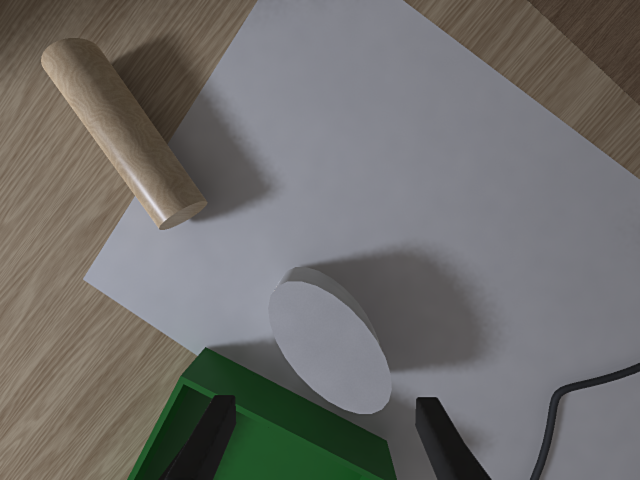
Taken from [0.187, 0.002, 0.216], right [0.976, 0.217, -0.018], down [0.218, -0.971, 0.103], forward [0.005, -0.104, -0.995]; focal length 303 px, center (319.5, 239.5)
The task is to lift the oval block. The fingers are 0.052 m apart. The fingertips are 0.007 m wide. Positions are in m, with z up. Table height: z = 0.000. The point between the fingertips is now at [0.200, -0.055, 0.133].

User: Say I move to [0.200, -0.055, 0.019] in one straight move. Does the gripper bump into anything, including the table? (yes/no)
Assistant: yes

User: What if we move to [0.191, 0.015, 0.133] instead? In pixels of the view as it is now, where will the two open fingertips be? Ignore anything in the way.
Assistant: [252, 163] and [447, 163]

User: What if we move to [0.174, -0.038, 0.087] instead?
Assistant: [217, 290] and [336, 291]
